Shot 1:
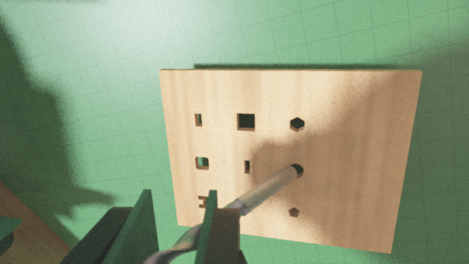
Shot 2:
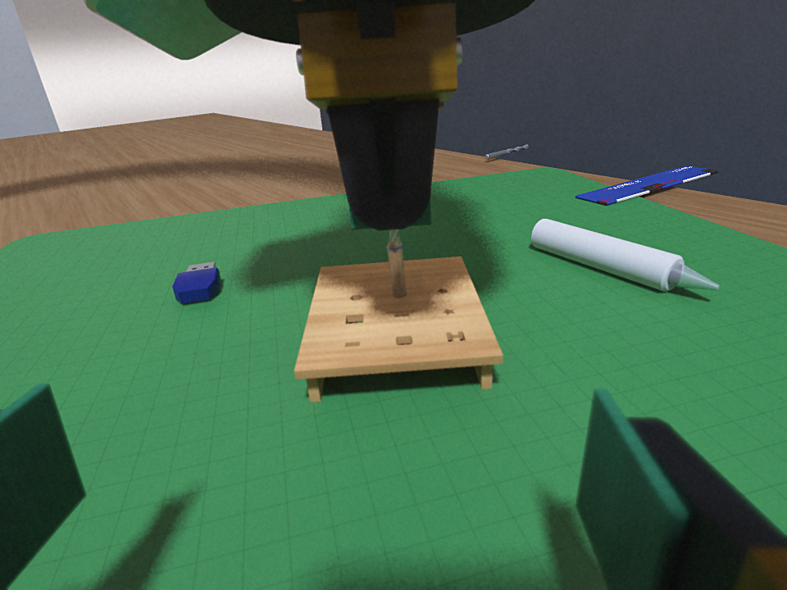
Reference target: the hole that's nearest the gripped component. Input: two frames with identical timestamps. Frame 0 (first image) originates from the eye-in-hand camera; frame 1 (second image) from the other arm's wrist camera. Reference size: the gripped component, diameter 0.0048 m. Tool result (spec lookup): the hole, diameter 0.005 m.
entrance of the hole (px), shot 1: (295, 171)
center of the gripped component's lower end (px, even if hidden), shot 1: (291, 172)
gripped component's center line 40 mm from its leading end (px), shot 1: (192, 240)
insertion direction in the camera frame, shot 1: [0.25, -0.36, 0.90]
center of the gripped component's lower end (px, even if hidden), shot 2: (399, 293)
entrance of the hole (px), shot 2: (399, 294)
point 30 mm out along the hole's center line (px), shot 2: (393, 210)
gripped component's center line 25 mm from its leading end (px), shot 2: (394, 244)
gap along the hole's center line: 1 mm
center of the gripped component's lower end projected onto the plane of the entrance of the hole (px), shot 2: (399, 295)
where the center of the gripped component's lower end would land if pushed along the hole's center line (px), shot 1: (291, 170)

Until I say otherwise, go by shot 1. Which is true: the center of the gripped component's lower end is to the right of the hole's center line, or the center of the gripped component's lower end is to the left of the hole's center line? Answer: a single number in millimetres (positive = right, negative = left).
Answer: -1

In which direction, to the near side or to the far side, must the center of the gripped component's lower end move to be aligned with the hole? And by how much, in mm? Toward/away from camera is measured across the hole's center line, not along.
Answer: 0 mm

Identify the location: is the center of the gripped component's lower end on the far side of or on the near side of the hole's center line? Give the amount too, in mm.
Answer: 0 mm

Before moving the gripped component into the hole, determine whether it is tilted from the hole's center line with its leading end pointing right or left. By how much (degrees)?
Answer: right, 27 deg

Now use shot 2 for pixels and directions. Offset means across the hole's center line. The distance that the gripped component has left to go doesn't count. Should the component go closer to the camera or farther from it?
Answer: Farther

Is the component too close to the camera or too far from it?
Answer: Too close
